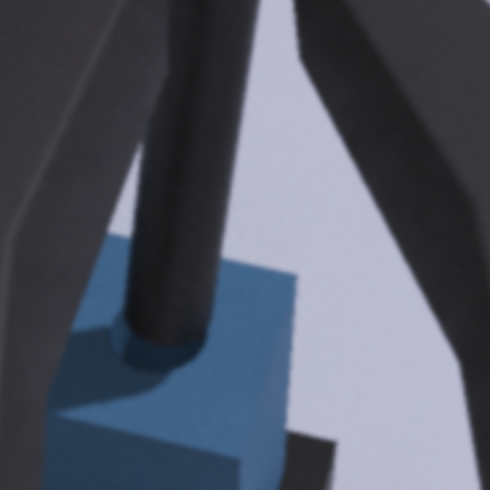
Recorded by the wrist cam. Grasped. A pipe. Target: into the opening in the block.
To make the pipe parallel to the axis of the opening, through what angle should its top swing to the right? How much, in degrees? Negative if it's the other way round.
-5

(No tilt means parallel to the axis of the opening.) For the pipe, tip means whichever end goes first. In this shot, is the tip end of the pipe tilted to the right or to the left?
It's tilted to the left.

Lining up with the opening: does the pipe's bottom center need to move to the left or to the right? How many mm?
Left, 1.1 mm

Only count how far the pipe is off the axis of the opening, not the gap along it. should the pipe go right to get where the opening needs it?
no

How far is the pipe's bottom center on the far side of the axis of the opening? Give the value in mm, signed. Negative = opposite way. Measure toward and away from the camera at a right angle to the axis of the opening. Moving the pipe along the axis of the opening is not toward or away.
-2.6

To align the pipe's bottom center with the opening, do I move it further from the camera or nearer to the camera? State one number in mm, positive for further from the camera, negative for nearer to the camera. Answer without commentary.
+2.6

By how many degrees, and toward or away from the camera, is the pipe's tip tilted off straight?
5 degrees, toward the camera.

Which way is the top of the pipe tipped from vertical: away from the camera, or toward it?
away

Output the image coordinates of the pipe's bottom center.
(167, 311)

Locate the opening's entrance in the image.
(158, 330)

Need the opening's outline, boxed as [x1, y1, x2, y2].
[109, 291, 206, 370]

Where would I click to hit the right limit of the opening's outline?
(206, 328)

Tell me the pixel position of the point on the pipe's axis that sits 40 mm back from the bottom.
(203, 43)

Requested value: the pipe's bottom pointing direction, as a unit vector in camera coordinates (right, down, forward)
[-0.14, 0.84, 0.52]

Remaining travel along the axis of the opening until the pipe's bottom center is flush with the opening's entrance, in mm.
6.9 mm

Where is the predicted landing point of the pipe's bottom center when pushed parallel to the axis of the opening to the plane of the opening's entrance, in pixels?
(167, 347)
